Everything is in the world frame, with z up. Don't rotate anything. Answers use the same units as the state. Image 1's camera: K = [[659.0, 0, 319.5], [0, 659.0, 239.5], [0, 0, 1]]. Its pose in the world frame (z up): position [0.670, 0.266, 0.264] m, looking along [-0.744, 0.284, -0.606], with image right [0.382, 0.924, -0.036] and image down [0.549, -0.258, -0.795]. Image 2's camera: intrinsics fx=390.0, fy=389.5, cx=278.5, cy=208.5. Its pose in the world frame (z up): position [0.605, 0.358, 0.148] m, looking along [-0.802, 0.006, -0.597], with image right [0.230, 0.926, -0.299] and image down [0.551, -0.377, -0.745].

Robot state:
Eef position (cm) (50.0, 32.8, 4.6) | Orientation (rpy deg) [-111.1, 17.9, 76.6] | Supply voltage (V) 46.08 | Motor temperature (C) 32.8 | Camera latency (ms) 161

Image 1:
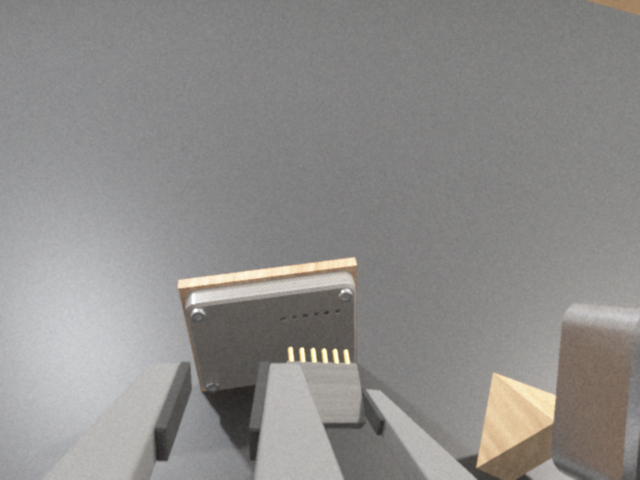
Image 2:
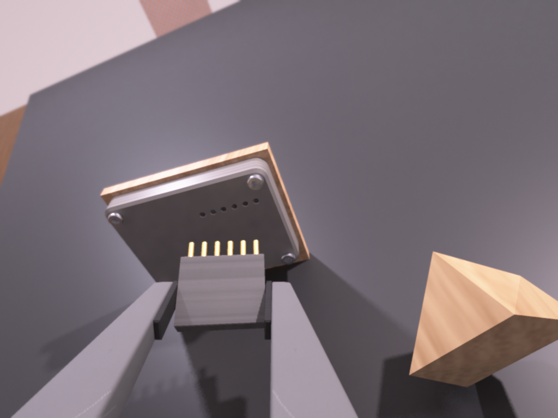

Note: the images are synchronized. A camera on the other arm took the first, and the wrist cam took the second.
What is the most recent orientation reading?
[-111.1, 17.9, 76.6]

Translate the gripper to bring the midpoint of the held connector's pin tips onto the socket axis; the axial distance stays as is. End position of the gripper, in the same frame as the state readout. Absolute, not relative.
(50.0, 32.8, 4.6)
